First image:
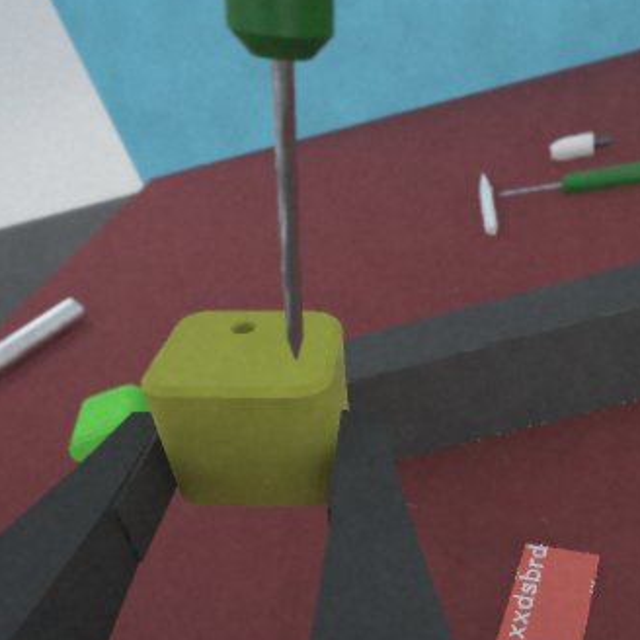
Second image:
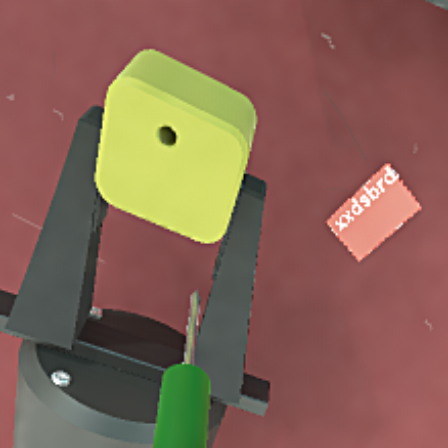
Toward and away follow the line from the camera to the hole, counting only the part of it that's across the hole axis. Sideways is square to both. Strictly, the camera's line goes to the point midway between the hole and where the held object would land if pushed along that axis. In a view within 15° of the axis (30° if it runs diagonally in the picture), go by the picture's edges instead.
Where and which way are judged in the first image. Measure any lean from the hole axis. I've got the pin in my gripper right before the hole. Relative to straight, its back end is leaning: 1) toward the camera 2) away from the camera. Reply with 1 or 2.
1
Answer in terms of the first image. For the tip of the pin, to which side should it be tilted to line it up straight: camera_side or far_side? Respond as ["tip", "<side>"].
["tip", "camera_side"]
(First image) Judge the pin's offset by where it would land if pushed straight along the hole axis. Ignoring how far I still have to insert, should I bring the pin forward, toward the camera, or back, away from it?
I should bring it back.
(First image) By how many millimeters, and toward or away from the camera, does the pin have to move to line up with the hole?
30.4 mm away from the camera.
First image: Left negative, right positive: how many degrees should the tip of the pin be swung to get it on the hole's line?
5°
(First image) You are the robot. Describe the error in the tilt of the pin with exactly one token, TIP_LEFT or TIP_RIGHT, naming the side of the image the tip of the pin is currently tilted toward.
TIP_LEFT
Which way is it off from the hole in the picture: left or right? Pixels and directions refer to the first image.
Right
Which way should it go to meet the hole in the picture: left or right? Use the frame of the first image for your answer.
Left
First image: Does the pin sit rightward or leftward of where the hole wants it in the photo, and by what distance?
Rightward, 7.0 mm
